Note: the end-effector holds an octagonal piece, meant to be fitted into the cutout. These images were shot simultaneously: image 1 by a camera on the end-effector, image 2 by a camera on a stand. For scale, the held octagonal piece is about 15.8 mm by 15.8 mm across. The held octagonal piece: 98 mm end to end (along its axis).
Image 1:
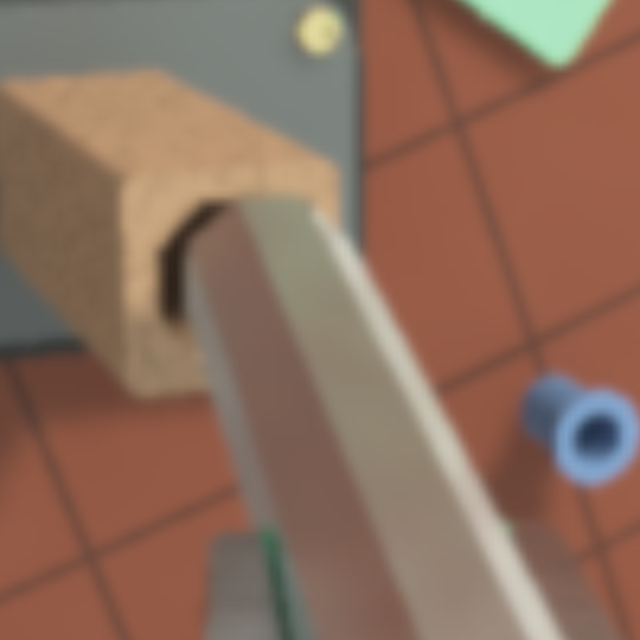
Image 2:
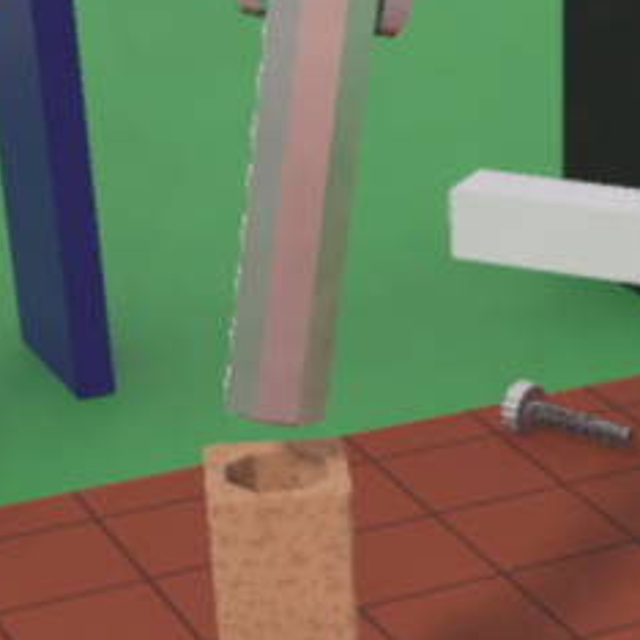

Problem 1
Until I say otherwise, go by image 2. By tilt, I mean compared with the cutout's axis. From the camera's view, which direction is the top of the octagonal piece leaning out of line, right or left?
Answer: Right

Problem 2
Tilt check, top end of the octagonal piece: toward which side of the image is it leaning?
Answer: Right

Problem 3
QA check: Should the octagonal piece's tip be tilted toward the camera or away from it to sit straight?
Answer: The tip should be tilted 6° away from the camera.

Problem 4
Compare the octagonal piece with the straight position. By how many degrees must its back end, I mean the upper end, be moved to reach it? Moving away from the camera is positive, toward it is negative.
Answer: -6°

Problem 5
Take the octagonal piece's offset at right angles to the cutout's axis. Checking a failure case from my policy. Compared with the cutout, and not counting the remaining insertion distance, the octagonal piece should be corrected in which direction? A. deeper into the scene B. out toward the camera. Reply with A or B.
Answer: A
